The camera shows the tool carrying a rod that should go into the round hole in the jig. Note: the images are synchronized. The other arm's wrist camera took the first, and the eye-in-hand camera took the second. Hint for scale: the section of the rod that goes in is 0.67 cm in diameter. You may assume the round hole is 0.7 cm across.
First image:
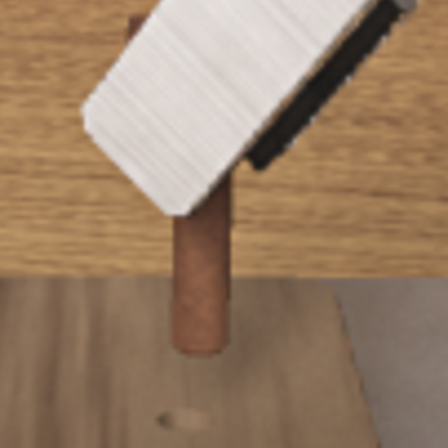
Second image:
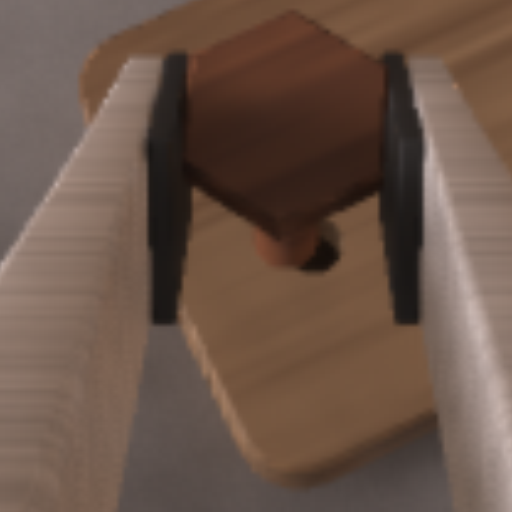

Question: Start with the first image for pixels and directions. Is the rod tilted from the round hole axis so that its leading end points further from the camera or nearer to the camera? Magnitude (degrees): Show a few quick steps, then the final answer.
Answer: Leading end at [199, 348]
10 mm back along its center line: [201, 266]
If it were straight, that would be at [201, 266]
The difference has a component of 0.0 px nearer to the camera
At about 2.69 px/mm, that's 0.0 / 2.69 = 0.0 mm
Its upper end leans asin(0.0 / 10) = 0° that way
Final answer: 0 deg

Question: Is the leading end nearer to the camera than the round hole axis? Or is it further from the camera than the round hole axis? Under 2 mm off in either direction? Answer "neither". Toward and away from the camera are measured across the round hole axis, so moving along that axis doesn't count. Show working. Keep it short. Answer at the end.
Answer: The first image: leading end at [199, 348], round hole at [186, 420]
The second image: leading end at [285, 241], round hole at [312, 244]
Let g be the gap along the axis, d the offset away from the first image's camera, and s the offset to the right in the first image
s ≈ 1.4 mm
In the first image it looks 8.4 mm out along the axis: 0.93 g + 0.37 d = 8.4
In the second image it looks -2.9 mm across the axis (right is positive): 0.89 d + 0.46 s = -2.9
Solving: g = 10.6 mm, d = -4.0 mm
Final answer: nearer
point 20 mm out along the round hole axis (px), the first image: [189, 260]
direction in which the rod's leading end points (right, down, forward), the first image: [0.00, 0.90, 0.44]
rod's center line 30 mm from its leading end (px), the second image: [285, 142]
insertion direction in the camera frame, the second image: [0.00, 0.34, 0.94]
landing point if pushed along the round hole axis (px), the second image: [285, 269]
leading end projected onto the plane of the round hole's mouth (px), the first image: [197, 433]

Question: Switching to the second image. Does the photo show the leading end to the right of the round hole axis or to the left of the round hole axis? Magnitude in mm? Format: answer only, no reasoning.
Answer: left, 3.0 mm
